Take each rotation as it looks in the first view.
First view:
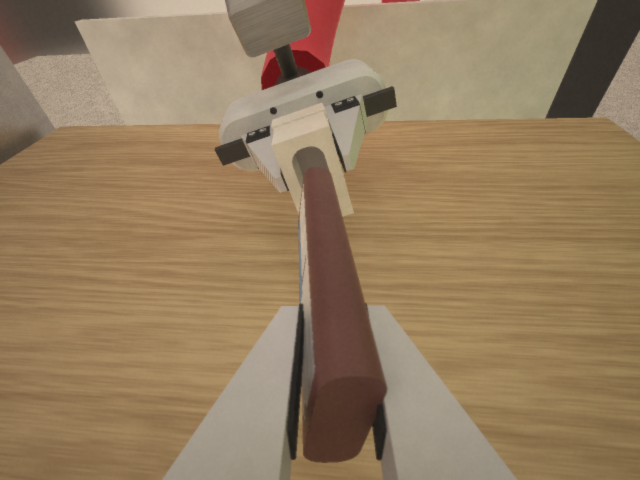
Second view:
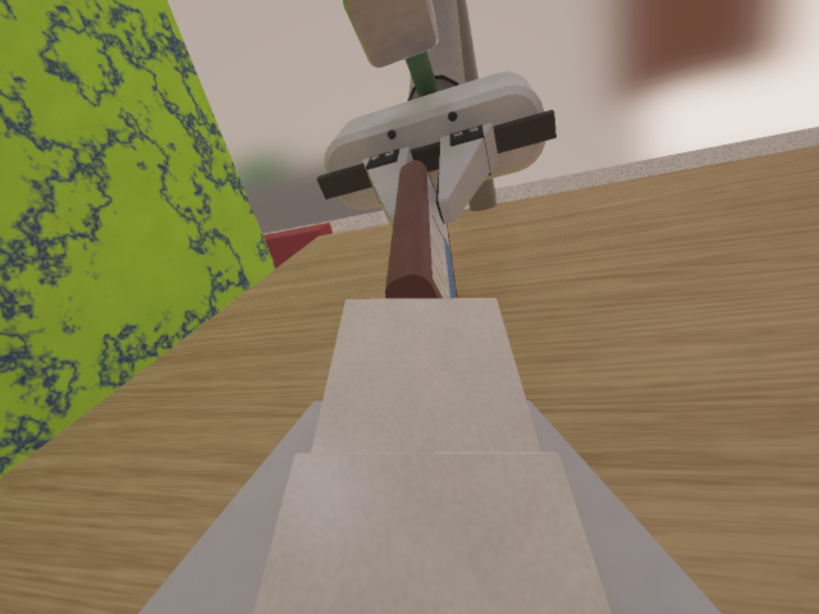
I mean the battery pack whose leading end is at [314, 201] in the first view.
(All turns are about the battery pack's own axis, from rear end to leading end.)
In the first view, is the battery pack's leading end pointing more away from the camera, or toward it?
away
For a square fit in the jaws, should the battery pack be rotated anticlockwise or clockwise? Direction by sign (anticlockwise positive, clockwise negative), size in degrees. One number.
9
